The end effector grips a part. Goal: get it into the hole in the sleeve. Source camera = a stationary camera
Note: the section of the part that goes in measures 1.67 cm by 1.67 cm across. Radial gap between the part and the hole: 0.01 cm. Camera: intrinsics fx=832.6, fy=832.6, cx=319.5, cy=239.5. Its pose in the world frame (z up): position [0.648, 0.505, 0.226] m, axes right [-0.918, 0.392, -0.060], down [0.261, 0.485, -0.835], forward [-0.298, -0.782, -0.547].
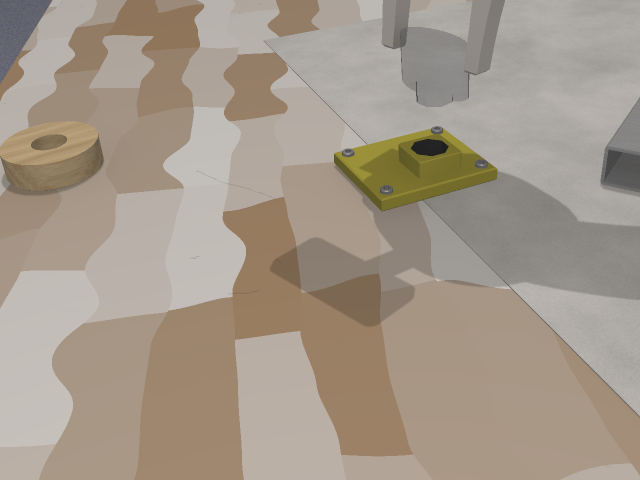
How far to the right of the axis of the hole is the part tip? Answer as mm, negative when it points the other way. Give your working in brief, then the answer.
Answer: Bottom at (434, 99), hole at (429, 147)
Gap along the axis ≈ 22.3 mm
Pushed straight in, it lands at (434, 142)
Its miss has a component of 4.4 px to the right
Scale that way ≈ 2.11 px/mm
Offset = 4.4 / 2.11 = 2.1 mm
Answer: 2.1

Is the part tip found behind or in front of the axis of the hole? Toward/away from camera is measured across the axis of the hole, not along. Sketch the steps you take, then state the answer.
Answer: Bottom at (434, 99), hole at (429, 147)
Gap along the axis ≈ 22.3 mm
Pushed straight in, it lands at (434, 142)
Its miss has a component of 4.7 px away from the viewer
Scale that way ≈ 0.96 px/mm
Offset = 4.7 / 0.96 = 4.9 mm
Answer: Behind

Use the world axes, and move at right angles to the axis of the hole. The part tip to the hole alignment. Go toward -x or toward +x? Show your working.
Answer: Move to the right ≈ -2.1 mm, along [-0.87, 0.50, 0.00]
Move away from the viewer ≈ -4.9 mm, along [-0.50, -0.87, 0.00]
x: -2.1 × -0.87 + -4.9 × -0.5 = 4.3 mm
Answer: +x

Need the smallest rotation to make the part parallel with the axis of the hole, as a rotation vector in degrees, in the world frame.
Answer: [0, -2, 0]

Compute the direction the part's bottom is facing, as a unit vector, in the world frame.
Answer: [-0.04, 0.00, -1.00]

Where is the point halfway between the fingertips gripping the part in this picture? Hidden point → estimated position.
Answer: (433, 58)

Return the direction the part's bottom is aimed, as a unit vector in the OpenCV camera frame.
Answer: [0.10, 0.82, 0.56]
